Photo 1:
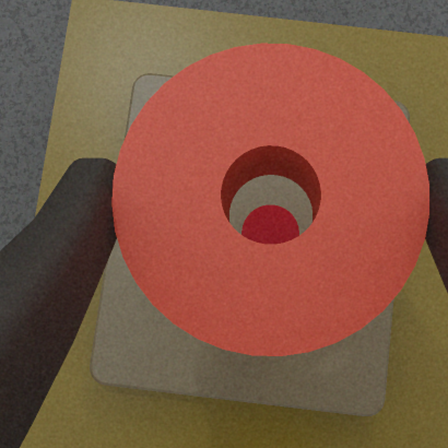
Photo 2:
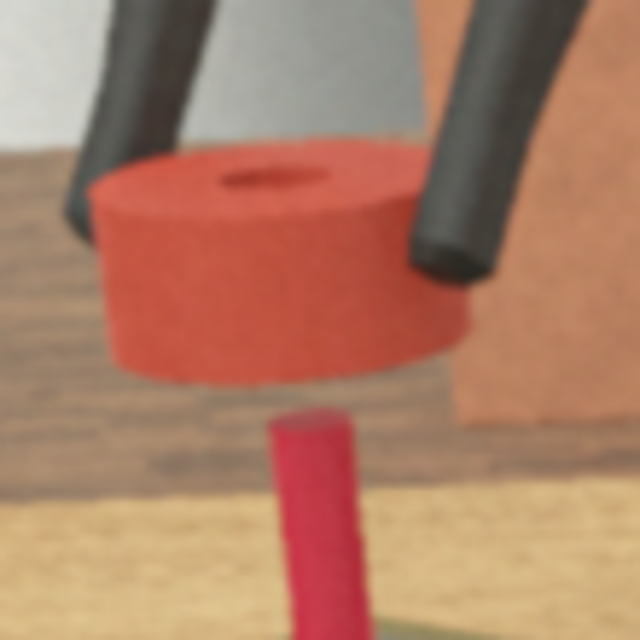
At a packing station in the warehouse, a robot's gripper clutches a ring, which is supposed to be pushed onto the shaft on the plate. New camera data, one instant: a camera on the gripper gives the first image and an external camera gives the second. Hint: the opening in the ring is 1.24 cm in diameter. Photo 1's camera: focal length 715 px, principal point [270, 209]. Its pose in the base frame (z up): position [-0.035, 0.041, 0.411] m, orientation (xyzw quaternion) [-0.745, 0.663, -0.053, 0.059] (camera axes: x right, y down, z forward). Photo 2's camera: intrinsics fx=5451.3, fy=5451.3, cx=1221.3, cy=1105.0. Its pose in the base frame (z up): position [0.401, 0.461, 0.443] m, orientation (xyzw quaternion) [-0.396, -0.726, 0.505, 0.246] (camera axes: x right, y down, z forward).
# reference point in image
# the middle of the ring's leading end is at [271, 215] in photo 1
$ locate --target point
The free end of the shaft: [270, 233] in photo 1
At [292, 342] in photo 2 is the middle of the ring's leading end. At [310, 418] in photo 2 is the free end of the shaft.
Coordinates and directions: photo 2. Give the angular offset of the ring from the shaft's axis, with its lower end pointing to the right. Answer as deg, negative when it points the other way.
0
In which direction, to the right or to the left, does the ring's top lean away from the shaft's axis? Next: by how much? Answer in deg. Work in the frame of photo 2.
0 degrees
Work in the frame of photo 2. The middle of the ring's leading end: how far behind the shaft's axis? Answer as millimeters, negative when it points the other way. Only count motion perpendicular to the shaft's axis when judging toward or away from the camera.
-1.1
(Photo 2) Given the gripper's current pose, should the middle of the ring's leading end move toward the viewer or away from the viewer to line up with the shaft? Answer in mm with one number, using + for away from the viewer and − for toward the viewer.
+1.1
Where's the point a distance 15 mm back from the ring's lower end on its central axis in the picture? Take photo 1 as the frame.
[270, 198]
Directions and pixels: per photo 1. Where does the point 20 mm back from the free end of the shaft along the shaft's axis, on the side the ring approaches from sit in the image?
[270, 214]
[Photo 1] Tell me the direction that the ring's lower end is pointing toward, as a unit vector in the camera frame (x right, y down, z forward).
[0.00, 0.16, 0.99]
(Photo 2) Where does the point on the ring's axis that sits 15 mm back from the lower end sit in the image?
[278, 206]
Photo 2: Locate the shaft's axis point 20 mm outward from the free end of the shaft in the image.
[290, 239]
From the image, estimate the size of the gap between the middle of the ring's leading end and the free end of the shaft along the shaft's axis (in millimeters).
8.9 mm
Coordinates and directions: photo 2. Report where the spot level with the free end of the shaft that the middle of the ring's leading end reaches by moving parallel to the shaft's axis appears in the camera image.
[301, 422]
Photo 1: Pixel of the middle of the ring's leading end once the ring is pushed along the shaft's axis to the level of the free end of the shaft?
[271, 224]
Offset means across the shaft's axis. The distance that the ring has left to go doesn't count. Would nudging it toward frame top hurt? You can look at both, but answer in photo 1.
Yes
